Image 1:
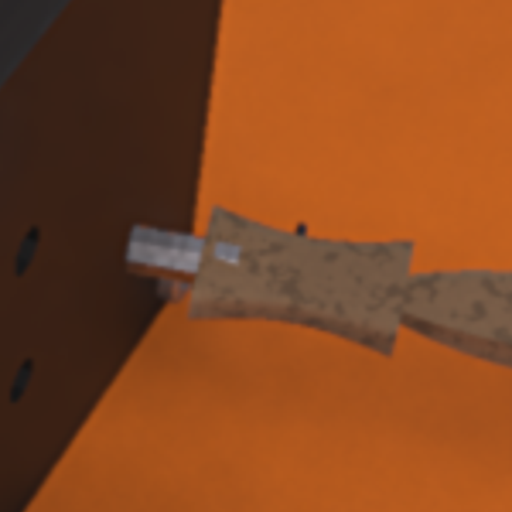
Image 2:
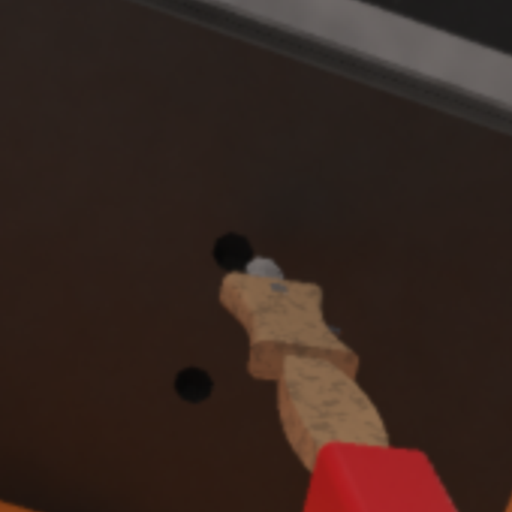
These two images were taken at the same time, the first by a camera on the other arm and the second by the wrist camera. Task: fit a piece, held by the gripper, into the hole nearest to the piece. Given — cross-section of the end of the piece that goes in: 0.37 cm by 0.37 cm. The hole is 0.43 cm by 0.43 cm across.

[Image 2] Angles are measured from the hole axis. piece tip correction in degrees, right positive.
15.1
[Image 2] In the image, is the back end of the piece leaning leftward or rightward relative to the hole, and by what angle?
Rightward, 15.1°
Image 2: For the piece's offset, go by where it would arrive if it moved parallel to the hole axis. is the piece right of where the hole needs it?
yes
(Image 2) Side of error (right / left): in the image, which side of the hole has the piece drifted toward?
Right
